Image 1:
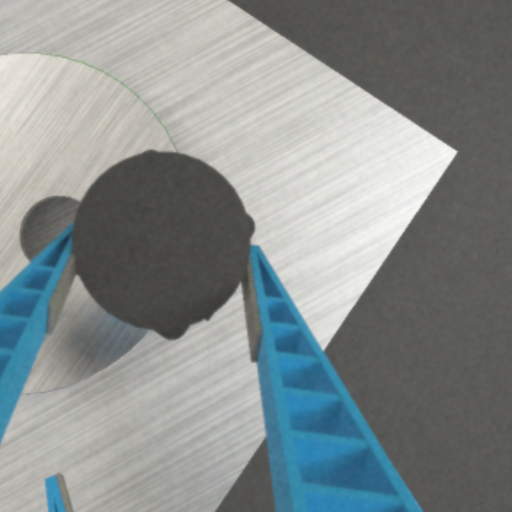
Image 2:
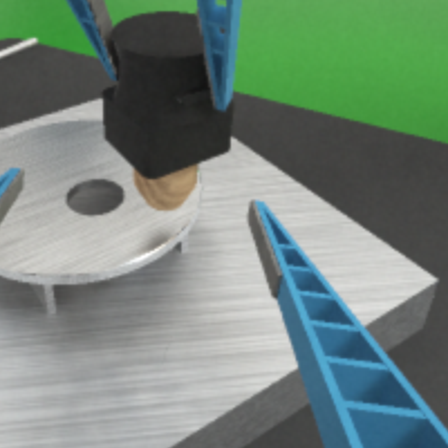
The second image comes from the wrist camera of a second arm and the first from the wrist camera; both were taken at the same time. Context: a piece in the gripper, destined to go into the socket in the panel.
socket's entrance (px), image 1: (58, 234)
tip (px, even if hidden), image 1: (161, 248)
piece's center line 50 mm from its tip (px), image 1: (161, 241)
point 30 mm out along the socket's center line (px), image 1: (37, 228)
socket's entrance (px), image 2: (95, 196)
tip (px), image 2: (164, 198)
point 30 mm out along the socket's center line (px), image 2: (89, 132)
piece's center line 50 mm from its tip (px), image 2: (167, 73)
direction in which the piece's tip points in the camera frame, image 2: [0.01, 0.84, 0.54]
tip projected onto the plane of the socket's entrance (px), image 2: (165, 222)
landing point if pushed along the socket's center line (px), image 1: (162, 249)

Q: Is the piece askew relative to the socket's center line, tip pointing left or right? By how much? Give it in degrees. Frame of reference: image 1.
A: left, 2°

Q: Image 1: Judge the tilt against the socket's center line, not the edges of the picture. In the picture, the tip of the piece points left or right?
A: left

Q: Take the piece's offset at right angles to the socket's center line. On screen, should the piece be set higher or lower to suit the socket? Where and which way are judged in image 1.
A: higher

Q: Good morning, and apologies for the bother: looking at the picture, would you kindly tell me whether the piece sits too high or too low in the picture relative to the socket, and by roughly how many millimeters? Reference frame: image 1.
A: Too low, by 4.5 mm

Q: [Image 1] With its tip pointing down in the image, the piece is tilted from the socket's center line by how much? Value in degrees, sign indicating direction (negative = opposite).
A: 0

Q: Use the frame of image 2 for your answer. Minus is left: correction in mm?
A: -26.0 mm
